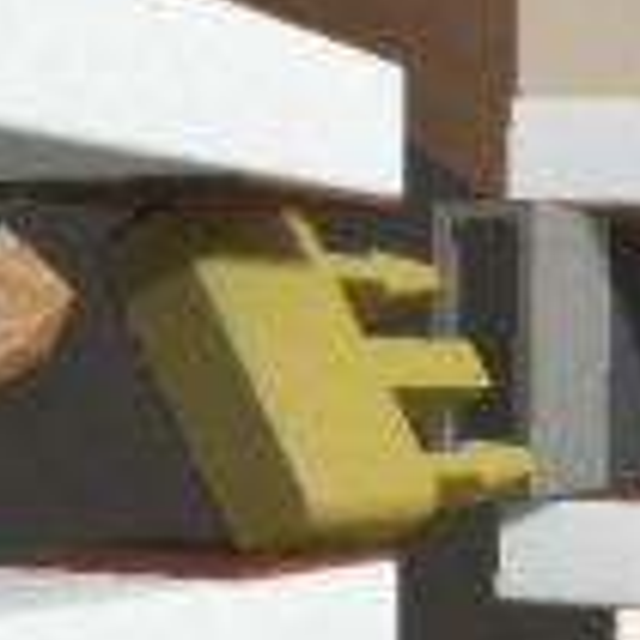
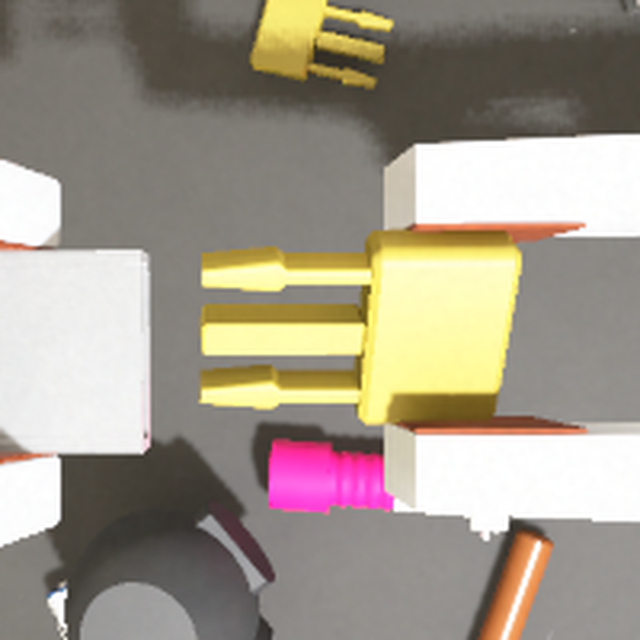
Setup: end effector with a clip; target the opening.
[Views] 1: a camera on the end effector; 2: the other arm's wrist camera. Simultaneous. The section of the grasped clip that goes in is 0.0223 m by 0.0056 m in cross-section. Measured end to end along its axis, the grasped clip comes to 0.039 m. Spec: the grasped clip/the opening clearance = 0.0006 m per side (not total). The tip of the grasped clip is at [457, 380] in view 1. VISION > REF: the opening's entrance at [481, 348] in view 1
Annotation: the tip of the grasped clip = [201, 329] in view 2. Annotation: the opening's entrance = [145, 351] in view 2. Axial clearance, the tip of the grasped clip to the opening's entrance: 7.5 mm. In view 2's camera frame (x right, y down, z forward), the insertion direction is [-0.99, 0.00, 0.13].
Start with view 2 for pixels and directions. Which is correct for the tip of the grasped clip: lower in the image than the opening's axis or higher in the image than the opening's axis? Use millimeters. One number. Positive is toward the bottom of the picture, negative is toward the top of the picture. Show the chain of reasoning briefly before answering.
Tip at [201, 329], opening at [145, 351]
Gap along the axis ≈ 7.5 mm
Pushed straight in, it lands at [145, 329]
Its miss has a component of 21.4 px toward the top of the picture
Scale that way ≈ 7.46 px/mm
Offset = 21.4 / 7.46 = 2.9 mm
So: -2.9
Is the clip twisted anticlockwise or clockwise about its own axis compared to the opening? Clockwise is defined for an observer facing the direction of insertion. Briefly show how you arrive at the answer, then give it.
Across its tip, its midline runs from [200, 393] to [202, 261]
Matched to the opening, that would run from [201, 405] to [200, 253]
So it's rolled about 30° anticlockwise
So: anticlockwise
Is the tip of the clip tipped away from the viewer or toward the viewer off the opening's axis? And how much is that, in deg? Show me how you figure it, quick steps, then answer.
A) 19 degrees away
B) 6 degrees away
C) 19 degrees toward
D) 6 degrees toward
If it were straight, the clip would be seen about 86° from end-on
It's seen about 92° from end-on
Its rear end leans 92 - 86 = 6° away from the viewer, so its tip points toward the viewer
So: D
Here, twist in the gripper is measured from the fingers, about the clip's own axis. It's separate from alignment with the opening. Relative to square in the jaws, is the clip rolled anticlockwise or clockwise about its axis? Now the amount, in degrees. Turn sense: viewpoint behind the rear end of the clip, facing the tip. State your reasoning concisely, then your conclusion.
Across its tip, its midline runs from [200, 393] to [202, 261]
Square in the fingers, that would run from [201, 405] to [200, 253]
So it's rolled about 30° anticlockwise
So: 30 degrees anticlockwise
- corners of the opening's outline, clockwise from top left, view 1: [448, 218], [518, 217], [514, 480], [444, 478]
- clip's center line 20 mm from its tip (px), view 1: [342, 379]
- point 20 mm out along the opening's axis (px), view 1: [392, 344]
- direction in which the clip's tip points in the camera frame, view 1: [0.42, 0.01, 0.91]
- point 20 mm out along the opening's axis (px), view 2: [296, 350]
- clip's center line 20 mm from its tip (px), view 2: [352, 329]
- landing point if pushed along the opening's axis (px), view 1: [488, 381]
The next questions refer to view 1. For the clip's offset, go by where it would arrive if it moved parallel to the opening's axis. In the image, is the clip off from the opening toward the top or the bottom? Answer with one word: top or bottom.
bottom
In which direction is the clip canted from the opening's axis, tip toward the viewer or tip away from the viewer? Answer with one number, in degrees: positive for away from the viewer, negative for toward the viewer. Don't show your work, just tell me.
-5
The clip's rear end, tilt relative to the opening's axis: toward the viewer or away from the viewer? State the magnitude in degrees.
5 degrees away
